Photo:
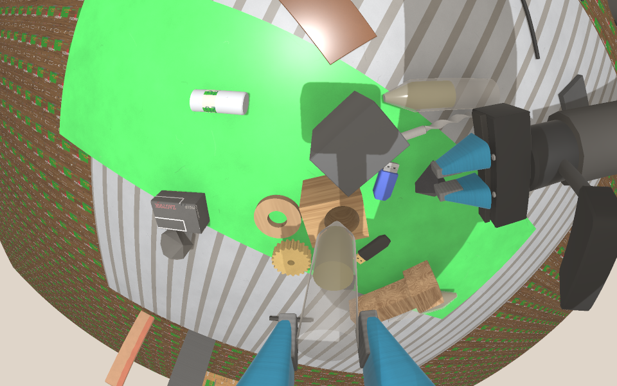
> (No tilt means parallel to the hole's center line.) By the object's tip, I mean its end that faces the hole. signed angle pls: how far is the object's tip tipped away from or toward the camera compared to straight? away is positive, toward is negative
+6°
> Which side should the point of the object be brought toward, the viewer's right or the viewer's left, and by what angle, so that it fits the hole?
The viewer's left, 5°
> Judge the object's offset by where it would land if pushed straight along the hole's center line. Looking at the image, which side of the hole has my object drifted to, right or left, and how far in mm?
Left, 4.3 mm
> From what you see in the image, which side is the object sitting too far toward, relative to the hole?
The left
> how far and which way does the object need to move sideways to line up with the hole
4.3 mm right
